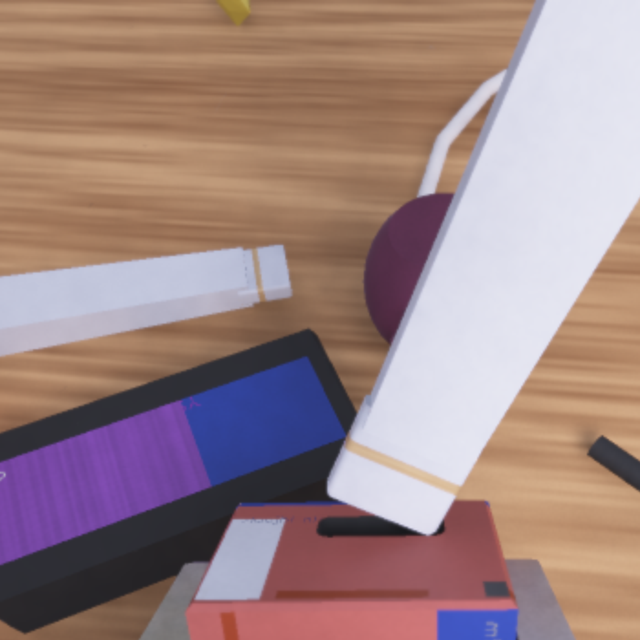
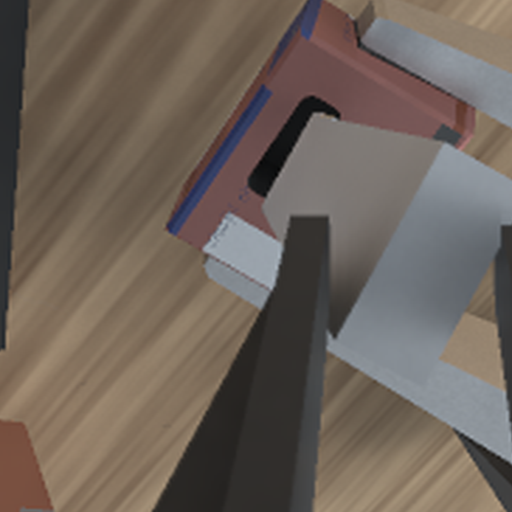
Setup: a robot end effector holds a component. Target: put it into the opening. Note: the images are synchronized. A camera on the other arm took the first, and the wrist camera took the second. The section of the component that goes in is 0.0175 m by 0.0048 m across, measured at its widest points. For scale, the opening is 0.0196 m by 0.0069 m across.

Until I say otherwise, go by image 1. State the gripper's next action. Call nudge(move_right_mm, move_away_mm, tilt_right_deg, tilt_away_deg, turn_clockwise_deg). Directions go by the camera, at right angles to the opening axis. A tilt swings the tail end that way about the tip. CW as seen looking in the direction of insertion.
nudge(0.0, 1.8, -26, 3, 2)
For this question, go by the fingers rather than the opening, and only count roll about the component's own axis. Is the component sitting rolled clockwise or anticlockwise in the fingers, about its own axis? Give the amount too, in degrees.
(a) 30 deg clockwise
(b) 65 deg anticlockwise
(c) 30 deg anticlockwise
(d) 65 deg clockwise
a
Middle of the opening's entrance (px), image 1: [380, 525]
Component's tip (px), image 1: [380, 508]
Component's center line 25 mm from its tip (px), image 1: [458, 356]
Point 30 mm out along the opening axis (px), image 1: [374, 324]
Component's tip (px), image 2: [300, 167]
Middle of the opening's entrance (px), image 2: [293, 150]
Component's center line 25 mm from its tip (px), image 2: [326, 186]
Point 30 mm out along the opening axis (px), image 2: [264, 249]
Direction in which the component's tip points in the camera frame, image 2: [-0.21, -0.05, 0.98]
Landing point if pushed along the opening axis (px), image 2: [303, 156]
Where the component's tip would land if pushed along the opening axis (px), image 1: [380, 531]
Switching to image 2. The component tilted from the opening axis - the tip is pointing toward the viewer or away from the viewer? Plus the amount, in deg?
24 deg away
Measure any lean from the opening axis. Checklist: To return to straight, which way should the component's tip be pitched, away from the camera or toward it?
The tip should be pitched 24° toward the camera.
